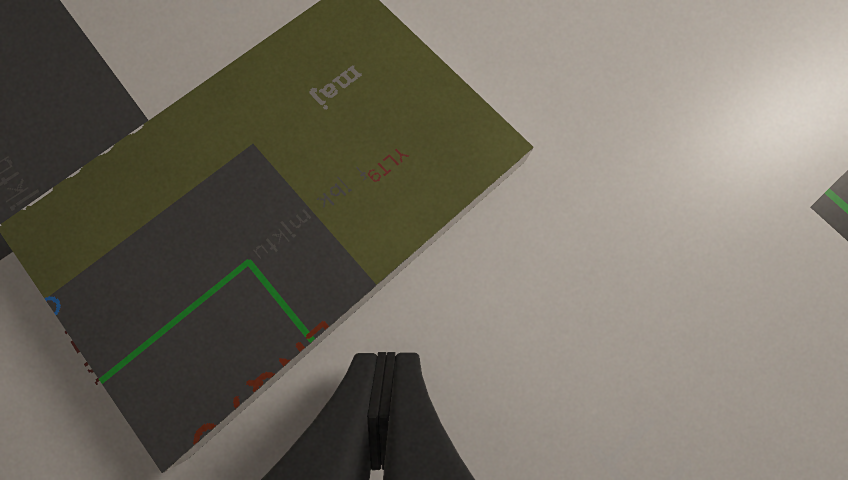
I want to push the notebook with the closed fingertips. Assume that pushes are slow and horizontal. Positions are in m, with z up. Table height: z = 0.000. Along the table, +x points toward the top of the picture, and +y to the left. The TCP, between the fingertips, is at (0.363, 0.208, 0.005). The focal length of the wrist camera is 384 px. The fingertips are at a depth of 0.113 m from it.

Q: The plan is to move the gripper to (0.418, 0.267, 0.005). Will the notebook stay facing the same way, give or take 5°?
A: No

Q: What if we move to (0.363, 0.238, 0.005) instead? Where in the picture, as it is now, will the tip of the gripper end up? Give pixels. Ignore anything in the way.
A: (286, 375)

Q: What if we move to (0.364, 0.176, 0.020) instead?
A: (509, 380)
